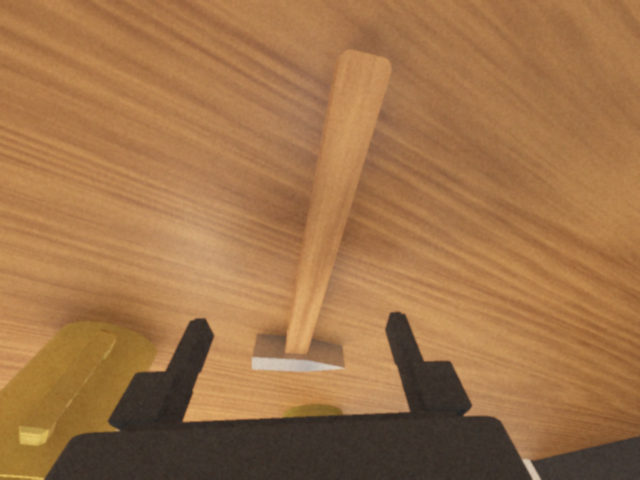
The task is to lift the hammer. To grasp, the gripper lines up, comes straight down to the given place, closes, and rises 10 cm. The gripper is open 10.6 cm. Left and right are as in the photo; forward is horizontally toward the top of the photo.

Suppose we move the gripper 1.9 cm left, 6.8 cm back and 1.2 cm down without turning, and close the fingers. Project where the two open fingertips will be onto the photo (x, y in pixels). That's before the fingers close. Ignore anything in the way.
[216, 362] and [345, 357]

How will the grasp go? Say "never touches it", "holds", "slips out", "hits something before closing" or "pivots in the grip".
never touches it
